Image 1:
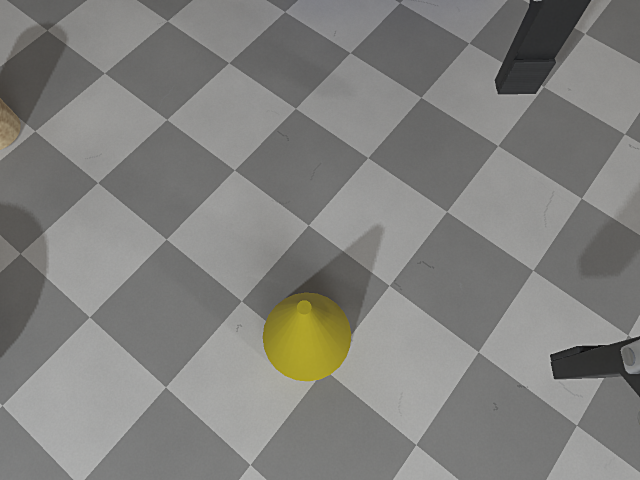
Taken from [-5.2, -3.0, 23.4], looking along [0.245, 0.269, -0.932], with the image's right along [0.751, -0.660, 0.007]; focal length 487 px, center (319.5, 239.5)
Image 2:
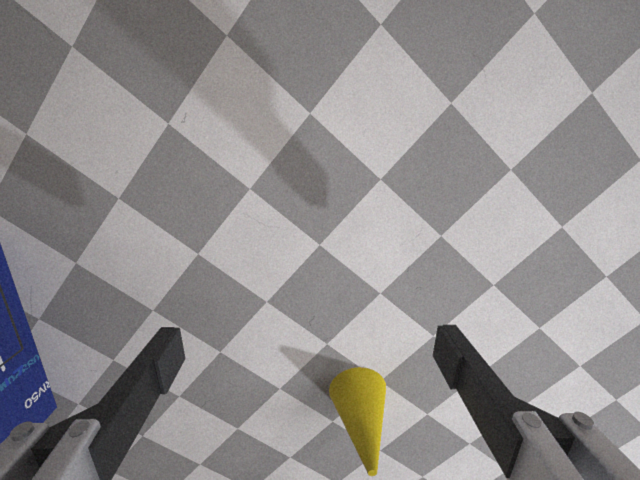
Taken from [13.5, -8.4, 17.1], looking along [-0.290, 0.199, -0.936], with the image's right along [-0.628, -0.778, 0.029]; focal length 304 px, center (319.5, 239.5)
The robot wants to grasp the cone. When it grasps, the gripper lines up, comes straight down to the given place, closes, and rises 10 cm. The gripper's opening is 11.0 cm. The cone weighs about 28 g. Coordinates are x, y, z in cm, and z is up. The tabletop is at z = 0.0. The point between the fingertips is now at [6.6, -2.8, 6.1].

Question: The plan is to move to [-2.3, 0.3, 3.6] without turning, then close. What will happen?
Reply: It's held firmly, and lifts cleanly.
